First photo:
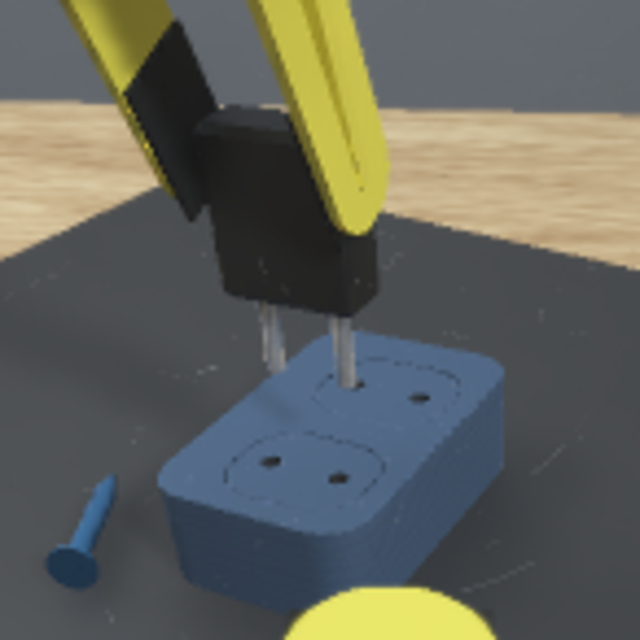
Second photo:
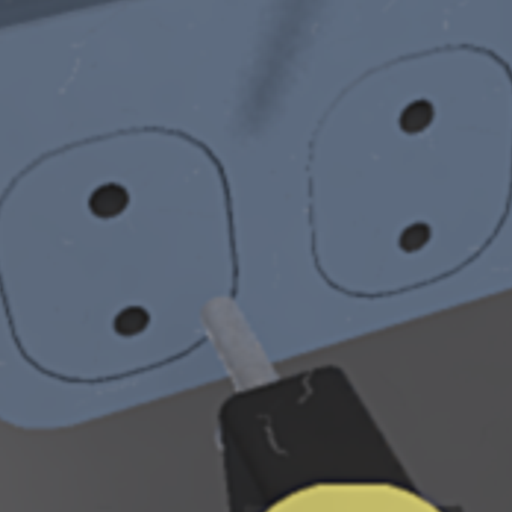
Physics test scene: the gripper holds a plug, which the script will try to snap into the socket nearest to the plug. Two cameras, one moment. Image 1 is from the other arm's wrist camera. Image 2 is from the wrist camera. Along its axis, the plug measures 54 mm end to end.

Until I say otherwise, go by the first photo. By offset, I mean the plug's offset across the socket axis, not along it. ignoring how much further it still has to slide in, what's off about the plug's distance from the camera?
it's too far
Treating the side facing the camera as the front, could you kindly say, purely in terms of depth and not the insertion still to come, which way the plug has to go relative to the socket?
Toward the front
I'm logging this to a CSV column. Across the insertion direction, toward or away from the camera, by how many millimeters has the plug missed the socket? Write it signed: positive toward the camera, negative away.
-3.3
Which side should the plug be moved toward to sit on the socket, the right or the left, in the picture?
left
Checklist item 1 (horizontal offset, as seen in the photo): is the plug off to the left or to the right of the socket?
Right
